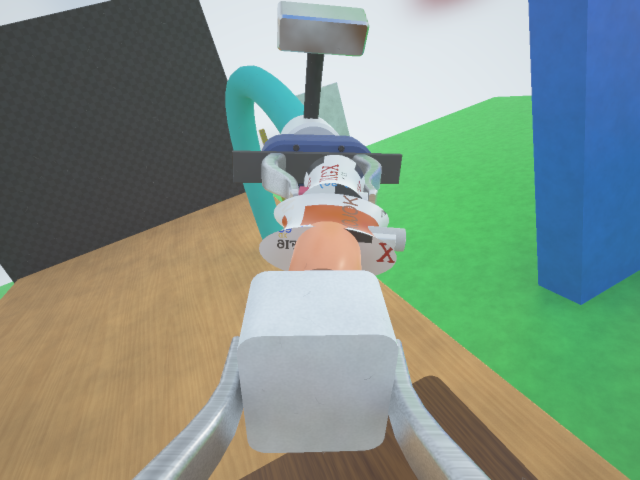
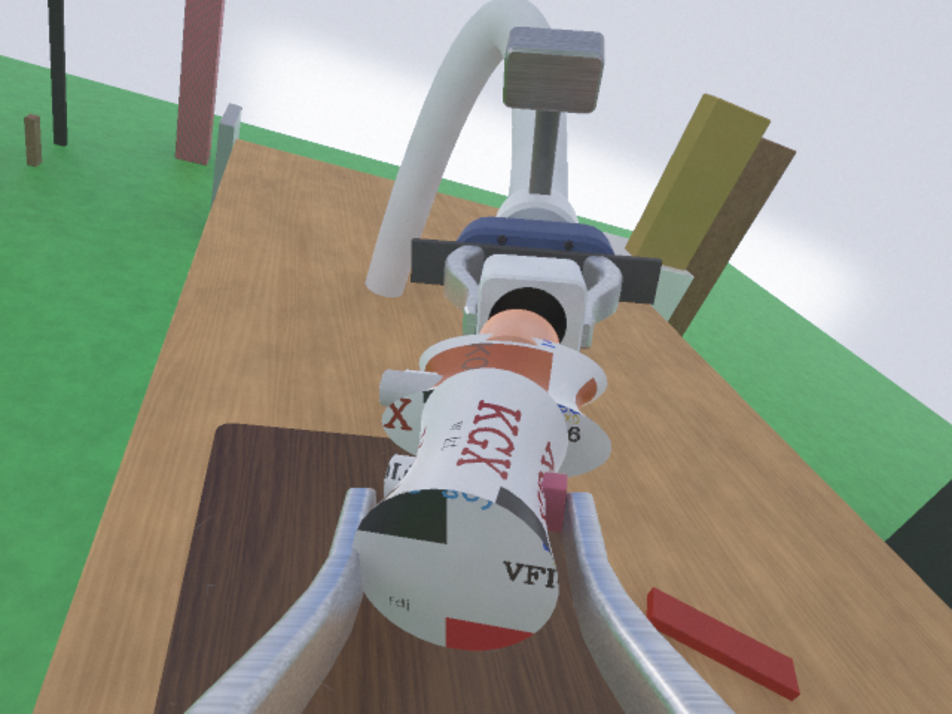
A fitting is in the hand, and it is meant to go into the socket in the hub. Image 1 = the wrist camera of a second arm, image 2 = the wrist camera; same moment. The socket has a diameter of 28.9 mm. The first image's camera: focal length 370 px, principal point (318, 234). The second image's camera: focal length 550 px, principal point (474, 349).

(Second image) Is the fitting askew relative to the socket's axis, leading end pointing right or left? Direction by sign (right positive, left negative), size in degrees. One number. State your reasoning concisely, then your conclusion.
Leading end at (520, 340)
50 mm back along its center line: (499, 413)
If it were straight, that would be at (520, 417)
The difference has a component of 21.0 px left
At about 3.79 px/mm, that's 21.0 / 3.79 = 5.5 mm
Its back end leans asin(5.5 / 50) = 6° that way, so its leading end points right
Answer: +6
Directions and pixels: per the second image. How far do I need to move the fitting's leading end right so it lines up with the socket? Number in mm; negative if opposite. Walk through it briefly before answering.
Leading end at (520, 340), socket at (527, 324)
Gap along the axis ≈ 12.8 mm
Pushed straight in, it lands at (520, 326)
Its miss has a component of 6.9 px left
Scale that way ≈ 2.74 px/mm
Offset = 6.9 / 2.74 = 2.5 mm
Answer: +2.5
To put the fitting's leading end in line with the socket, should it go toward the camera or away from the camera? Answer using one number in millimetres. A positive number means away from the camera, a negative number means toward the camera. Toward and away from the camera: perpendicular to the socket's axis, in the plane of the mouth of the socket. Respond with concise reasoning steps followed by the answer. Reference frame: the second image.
The second image: leading end at (520, 340), socket at (527, 324)
The first image: leading end at (323, 293), socket at (317, 315)
Let g be the gap along the axis, d the offset away from the second image's camera, and s the offset to the right in the second image
s ≈ -2.5 mm
In the second image it looks 5.5 mm out along the axis: 0.38 g + 0.93 d + 0.02 s = 5.5
In the first image it looks 7.5 mm out along the axis: 0.66 g - 0.74 d + 0.12 s = 7.5
Solving: g = 12.7 mm, d = 0.8 mm
Answer: -0.8
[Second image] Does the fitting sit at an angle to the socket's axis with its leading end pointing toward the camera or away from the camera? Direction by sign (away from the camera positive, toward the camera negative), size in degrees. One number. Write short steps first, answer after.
If it were straight, the fitting would be seen about 24° from end-on
It's seen about 24° from end-on
Its back end leans 24 - 24 = 0°
Answer: 0
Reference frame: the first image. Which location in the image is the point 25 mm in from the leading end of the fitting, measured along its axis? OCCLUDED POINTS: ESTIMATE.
(327, 255)
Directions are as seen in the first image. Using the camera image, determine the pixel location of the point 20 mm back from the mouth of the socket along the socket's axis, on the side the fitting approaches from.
(315, 278)
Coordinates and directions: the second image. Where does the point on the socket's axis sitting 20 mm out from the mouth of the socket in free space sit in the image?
(527, 347)
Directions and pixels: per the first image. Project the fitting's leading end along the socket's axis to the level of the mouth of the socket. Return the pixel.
(325, 317)
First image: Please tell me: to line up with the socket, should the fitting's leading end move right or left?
left
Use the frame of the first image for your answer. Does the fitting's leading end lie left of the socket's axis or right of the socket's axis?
right
